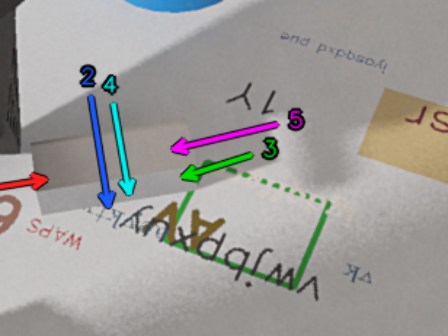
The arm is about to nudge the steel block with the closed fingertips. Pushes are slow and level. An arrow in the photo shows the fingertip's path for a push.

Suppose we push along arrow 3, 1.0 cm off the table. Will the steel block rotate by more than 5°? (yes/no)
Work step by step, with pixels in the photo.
The push goes from [250, 155] to [183, 176].
In the photo, it goes mostly left.
The center of mass is at [114, 166]. Projected to the push's height, it's at [113, 161].
The push's line passes below the center of mass.
Pushing left, below the center of mass, turns it clockwise.
Answer: yes
